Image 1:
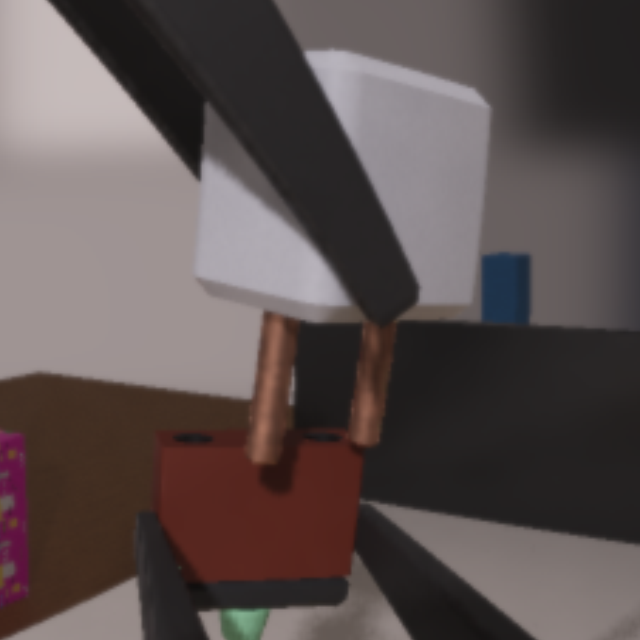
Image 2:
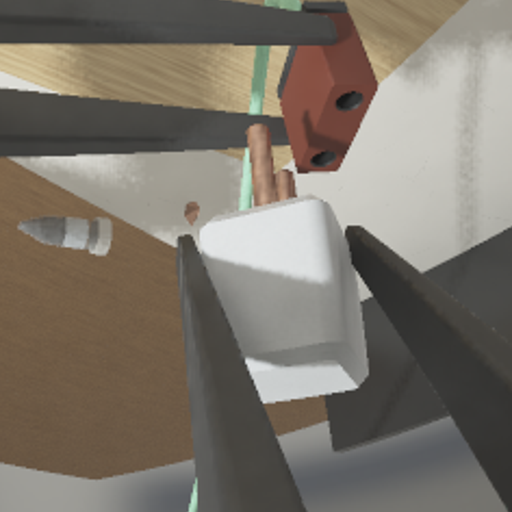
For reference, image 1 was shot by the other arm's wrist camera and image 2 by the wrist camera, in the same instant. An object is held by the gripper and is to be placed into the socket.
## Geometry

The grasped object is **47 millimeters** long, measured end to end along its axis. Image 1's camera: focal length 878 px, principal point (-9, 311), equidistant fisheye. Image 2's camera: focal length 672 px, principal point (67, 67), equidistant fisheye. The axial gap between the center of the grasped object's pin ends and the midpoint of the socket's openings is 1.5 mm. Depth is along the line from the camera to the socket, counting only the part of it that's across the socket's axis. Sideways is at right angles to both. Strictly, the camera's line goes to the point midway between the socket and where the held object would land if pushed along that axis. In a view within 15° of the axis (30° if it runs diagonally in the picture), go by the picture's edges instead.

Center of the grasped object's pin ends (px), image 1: (315, 451)
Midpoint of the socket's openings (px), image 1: (259, 437)
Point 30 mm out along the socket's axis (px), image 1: (268, 222)
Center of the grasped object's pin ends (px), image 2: (271, 152)
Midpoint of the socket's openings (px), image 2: (335, 132)
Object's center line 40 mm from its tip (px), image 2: (291, 345)
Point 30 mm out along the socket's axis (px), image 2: (372, 264)
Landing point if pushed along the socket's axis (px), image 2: (270, 146)
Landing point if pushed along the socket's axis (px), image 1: (314, 462)
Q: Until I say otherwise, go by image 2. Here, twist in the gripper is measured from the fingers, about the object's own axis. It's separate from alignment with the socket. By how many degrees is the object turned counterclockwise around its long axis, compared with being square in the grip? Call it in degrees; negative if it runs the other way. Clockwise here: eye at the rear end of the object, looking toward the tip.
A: 29.8
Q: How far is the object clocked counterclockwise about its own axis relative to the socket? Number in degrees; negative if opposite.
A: 29.3
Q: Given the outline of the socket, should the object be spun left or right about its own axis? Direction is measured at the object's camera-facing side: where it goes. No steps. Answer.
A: Right
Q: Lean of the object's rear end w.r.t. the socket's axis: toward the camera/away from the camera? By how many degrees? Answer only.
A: Away, 2.0 degrees
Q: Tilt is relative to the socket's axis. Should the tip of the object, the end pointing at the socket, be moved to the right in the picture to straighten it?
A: No
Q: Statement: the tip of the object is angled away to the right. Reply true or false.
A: true
